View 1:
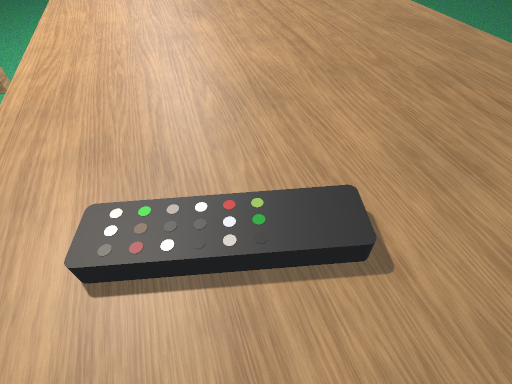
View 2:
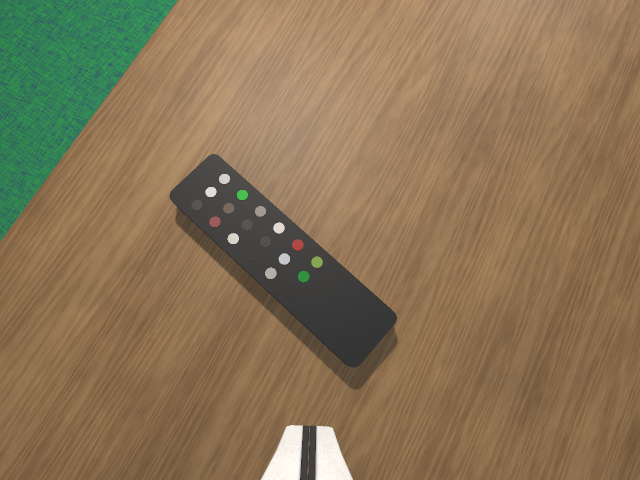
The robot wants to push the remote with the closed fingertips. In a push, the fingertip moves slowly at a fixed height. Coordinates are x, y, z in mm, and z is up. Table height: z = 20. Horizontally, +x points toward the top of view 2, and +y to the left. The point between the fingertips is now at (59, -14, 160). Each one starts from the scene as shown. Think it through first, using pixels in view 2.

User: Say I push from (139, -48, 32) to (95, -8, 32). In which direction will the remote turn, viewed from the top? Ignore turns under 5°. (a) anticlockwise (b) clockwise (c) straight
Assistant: Center of mass: (280, 257)
Path: (366, 255) to (301, 326)
Looking along the push, its line passes 39 mm left of the center of mass.
Pushing on the left turns it clockwise.
Answer: b

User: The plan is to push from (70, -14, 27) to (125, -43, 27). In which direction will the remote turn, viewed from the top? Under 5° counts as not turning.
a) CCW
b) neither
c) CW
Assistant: Center of mass: (280, 257)
Path: (310, 369) to (357, 278)
Looking along the push, its line passes 49 mm right of the center of mass.
Pushing on the right turns it counterclockwise.
Answer: a

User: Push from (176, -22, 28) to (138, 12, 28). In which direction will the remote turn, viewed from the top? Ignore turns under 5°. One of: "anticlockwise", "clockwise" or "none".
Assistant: Center of mass: (280, 257)
Path: (324, 201) to (269, 257)
Looking along the push, its line passes 5 mm right of the center of mass.
Pushing on the right turns it counterclockwise.
Answer: anticlockwise
